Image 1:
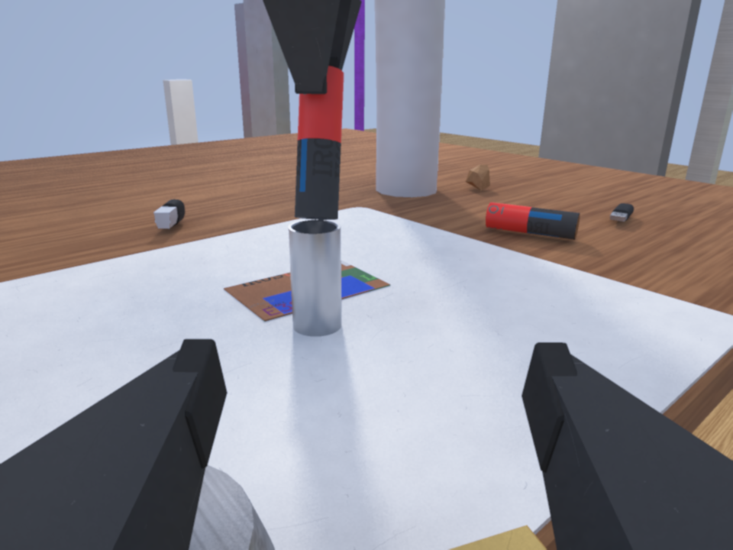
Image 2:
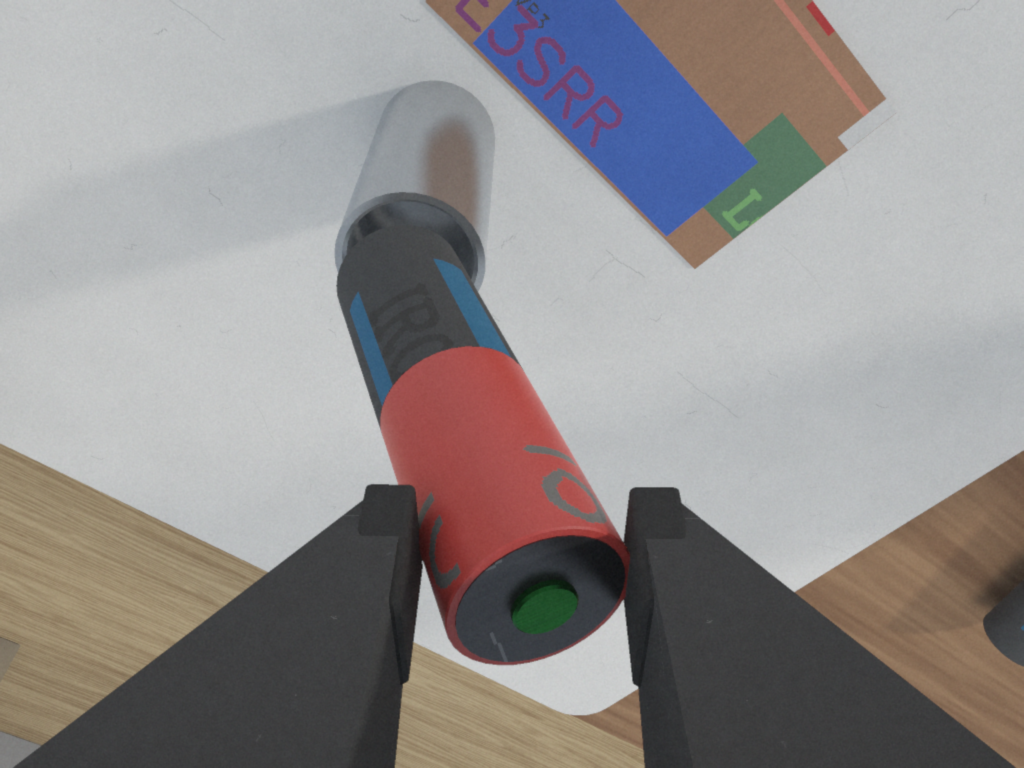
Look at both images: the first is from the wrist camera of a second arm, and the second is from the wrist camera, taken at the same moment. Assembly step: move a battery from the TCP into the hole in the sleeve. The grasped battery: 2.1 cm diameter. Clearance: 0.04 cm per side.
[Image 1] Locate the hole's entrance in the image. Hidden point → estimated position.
(314, 226)
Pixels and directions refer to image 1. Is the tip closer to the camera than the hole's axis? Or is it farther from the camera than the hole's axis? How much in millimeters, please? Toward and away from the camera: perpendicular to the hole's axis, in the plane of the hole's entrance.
closer, 2 mm
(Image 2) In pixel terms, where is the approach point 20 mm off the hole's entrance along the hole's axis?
(395, 328)
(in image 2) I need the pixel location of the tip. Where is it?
(399, 281)
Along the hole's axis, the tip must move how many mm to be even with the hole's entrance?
4 mm
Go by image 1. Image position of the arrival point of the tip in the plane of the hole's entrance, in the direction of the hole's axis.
(316, 227)
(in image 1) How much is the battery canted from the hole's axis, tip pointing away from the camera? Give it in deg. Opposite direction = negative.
-19
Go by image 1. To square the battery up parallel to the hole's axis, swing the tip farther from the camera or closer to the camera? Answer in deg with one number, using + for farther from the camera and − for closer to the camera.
19
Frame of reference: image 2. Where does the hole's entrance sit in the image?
(410, 262)
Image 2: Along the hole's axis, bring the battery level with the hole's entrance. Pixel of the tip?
(402, 269)
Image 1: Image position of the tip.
(316, 218)
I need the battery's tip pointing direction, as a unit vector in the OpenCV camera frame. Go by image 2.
[-0.32, -0.57, 0.76]
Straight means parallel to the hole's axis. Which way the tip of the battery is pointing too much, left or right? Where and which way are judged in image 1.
It points too much to the left.
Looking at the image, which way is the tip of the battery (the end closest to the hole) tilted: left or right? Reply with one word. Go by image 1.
left
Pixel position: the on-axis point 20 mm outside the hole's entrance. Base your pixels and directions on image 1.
(313, 185)
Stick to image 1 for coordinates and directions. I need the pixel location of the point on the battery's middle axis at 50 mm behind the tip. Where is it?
(320, 114)
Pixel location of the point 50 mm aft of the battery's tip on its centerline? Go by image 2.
(487, 477)
